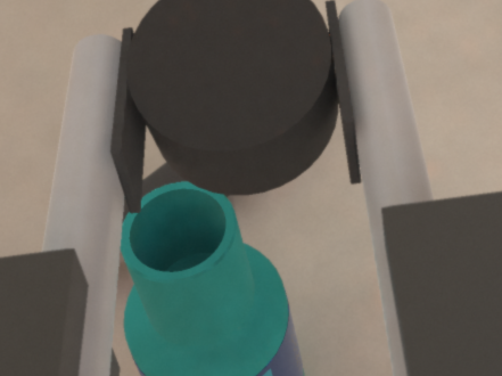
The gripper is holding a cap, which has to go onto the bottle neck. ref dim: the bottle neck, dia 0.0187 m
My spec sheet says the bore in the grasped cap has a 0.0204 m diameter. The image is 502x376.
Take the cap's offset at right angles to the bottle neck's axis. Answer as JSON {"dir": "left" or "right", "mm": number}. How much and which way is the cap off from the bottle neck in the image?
{"dir": "right", "mm": 13.7}

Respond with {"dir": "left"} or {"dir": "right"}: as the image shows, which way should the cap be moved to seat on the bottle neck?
{"dir": "left"}

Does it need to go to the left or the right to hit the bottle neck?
left

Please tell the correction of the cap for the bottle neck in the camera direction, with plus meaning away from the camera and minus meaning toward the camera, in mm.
+10.7 mm

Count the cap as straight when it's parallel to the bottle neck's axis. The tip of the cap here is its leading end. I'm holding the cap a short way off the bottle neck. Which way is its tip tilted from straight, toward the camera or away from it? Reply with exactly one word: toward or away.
away

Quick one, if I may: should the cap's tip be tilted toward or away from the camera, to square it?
Toward

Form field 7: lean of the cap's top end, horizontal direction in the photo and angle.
Left, 3°

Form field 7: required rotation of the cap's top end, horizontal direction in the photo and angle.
Right, 3°

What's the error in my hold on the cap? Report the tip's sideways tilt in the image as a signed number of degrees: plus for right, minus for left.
3°
